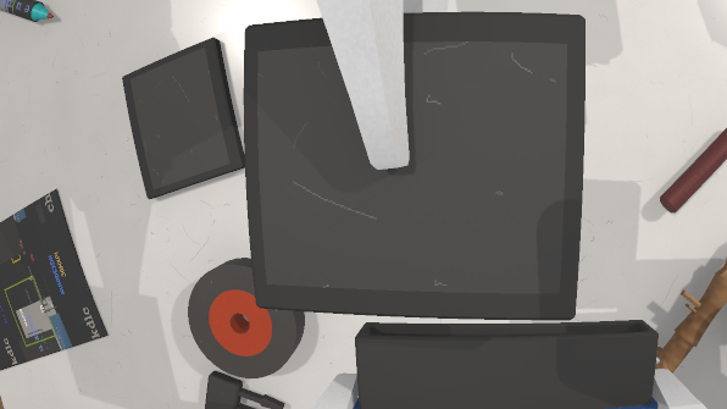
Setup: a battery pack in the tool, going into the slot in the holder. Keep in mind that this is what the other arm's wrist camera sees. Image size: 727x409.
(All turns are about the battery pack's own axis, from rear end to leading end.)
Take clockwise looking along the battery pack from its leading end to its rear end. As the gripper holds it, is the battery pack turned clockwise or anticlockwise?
Clockwise
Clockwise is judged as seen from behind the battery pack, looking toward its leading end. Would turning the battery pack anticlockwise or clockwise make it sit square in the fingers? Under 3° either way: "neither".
Clockwise
